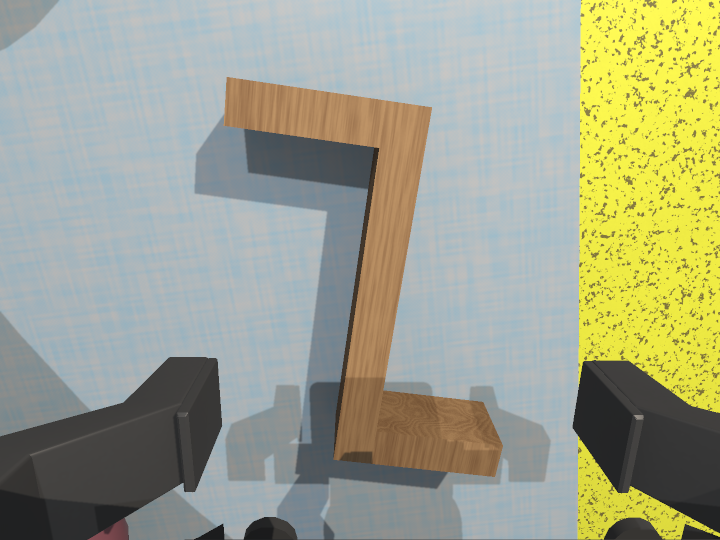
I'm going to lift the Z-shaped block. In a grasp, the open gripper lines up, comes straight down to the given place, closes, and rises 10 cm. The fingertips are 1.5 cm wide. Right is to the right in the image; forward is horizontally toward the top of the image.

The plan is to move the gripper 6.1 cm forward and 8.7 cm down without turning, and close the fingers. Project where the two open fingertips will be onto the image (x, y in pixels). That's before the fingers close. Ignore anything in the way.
[272, 77] and [485, 81]

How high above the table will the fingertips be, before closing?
1.8 cm

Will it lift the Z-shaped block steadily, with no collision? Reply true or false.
false

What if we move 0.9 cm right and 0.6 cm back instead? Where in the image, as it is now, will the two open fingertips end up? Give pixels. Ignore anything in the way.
[270, 417] and [619, 419]

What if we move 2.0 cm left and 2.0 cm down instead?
[154, 346] and [454, 348]
